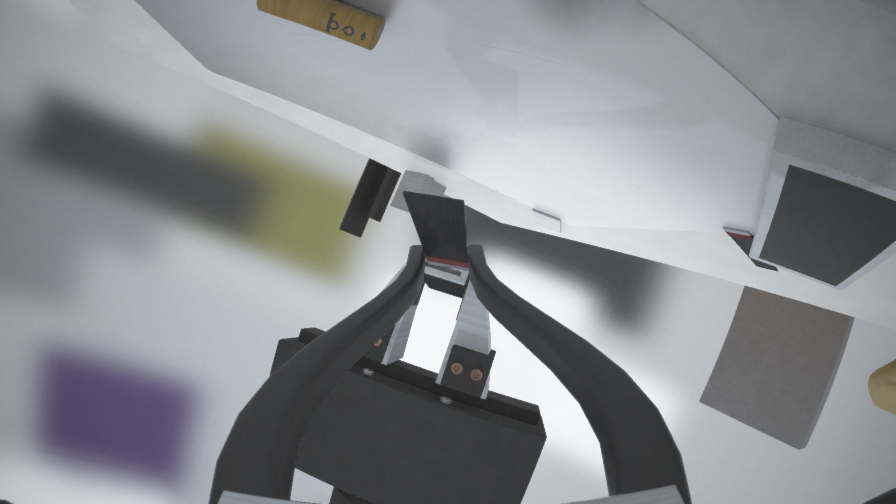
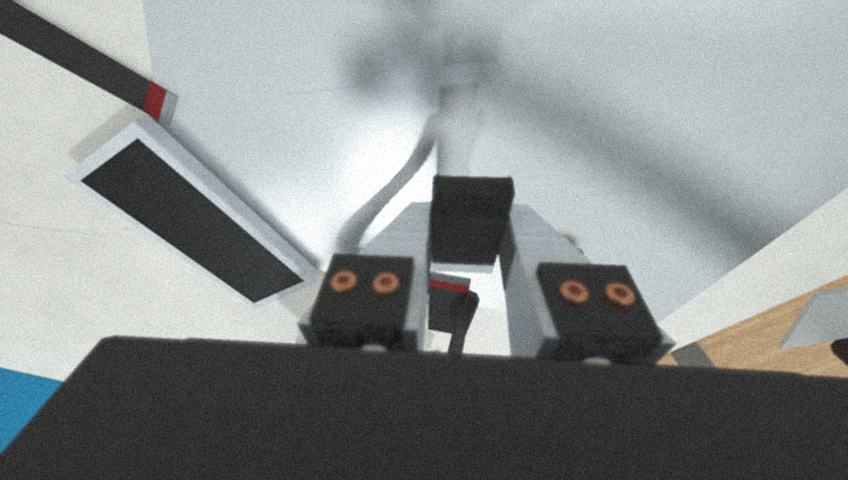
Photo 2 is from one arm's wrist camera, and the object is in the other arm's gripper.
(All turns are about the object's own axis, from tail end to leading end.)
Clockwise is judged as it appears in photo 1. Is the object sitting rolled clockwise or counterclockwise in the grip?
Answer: Clockwise

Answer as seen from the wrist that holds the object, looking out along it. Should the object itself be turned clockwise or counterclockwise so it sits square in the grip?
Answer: Counterclockwise

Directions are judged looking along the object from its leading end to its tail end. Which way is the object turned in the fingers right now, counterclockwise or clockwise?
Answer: Counterclockwise

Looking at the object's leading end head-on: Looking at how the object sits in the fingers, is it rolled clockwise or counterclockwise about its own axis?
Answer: Counterclockwise

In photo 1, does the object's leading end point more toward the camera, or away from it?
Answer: Away
